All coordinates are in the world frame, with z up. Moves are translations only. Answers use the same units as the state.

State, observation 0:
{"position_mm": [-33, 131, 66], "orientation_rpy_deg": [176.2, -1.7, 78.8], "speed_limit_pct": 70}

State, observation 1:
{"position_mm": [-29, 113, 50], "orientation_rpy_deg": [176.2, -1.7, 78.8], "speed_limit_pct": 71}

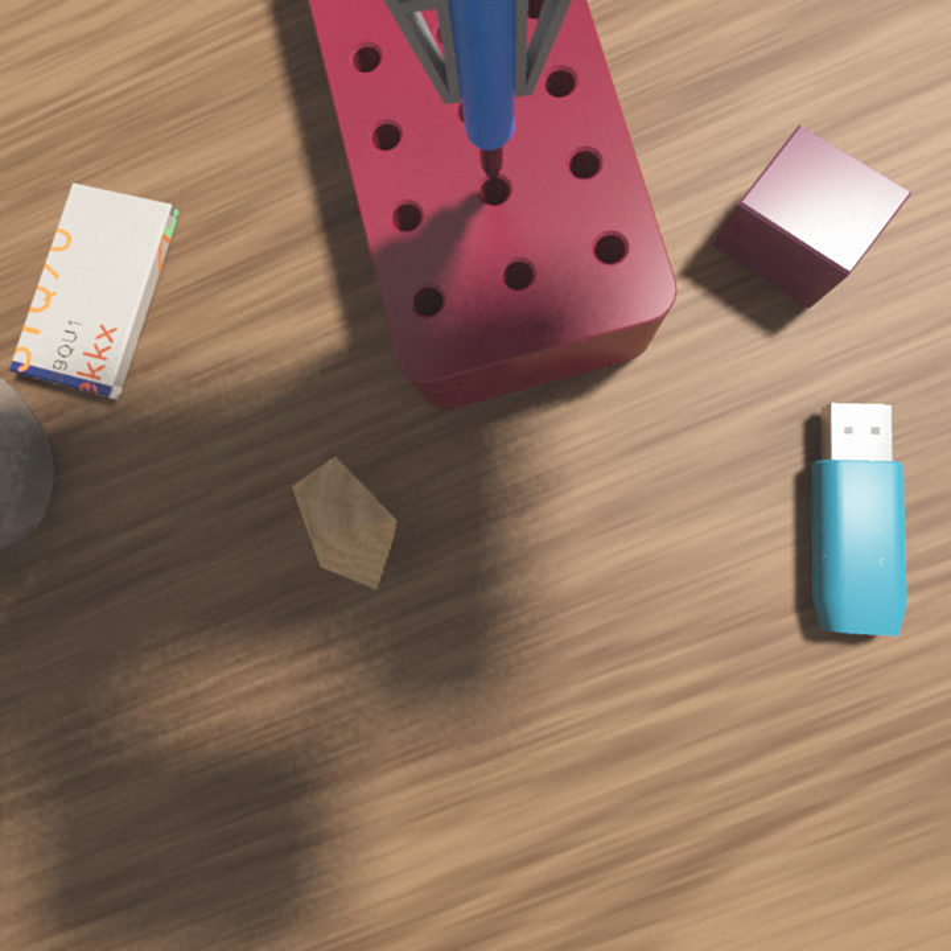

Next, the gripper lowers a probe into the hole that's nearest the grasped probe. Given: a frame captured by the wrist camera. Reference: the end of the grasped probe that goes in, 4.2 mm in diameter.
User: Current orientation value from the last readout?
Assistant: [176.2, -1.7, 78.8]

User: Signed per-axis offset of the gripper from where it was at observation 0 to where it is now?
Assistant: [4, -18, -16]

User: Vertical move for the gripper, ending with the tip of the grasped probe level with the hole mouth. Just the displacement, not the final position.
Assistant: [0, 0, -1]
